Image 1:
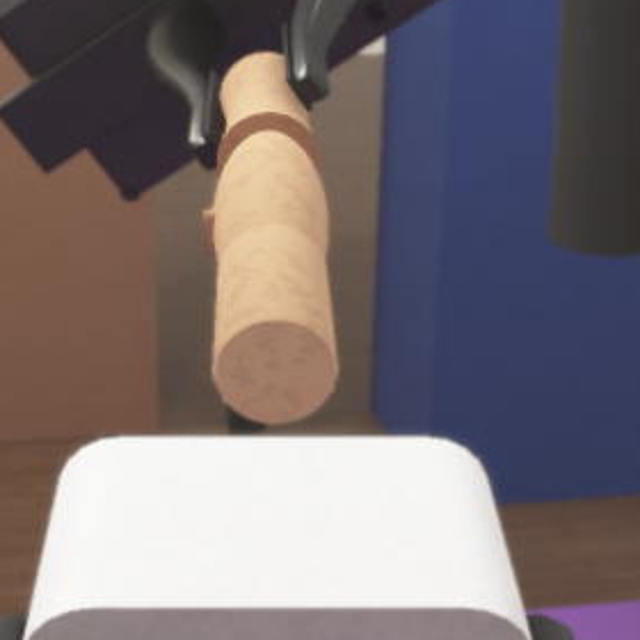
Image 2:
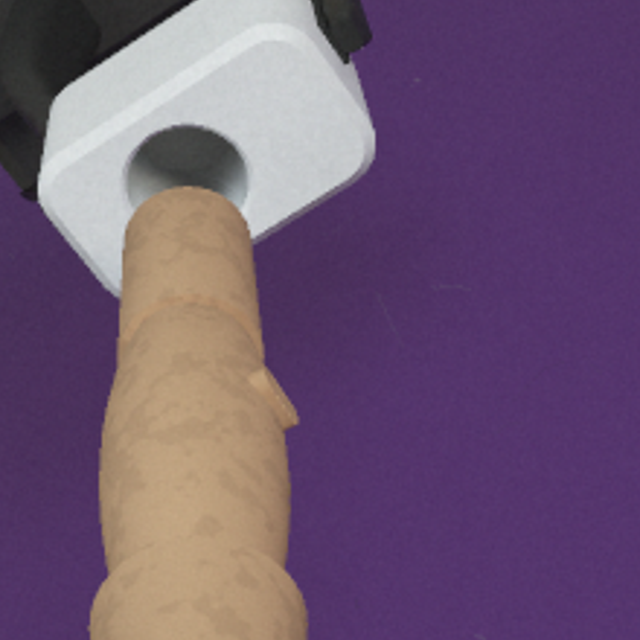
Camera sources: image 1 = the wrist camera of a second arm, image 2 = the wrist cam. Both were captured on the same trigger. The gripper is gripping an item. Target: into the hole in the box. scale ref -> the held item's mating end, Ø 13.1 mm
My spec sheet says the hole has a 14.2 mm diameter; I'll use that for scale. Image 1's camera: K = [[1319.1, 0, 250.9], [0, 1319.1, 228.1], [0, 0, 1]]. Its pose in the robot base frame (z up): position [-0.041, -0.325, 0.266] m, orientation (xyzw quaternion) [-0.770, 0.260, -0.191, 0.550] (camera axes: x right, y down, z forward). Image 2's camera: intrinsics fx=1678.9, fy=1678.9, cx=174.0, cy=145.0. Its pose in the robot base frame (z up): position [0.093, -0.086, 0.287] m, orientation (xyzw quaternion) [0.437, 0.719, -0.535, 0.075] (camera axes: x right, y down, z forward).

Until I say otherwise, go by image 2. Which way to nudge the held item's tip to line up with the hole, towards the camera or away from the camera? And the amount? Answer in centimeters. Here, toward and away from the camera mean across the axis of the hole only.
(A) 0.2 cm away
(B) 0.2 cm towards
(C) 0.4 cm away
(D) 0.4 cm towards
C
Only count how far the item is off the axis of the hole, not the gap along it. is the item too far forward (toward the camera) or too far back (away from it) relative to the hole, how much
too far forward, 4 mm
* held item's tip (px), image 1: [275, 373]
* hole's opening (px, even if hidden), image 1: [302, 536]
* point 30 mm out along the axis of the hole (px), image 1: [292, 365]
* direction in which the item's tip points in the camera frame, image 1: [0.00, 0.42, -0.91]
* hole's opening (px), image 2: [187, 186]
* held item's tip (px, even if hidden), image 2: [187, 242]
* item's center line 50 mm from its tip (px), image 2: [196, 542]
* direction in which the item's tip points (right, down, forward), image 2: [-0.01, -0.39, 0.92]
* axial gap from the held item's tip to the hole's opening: 2.3 cm
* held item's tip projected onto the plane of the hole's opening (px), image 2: [184, 154]
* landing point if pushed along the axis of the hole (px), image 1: [279, 504]
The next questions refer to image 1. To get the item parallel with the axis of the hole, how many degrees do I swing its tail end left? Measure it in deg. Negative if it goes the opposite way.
0.0
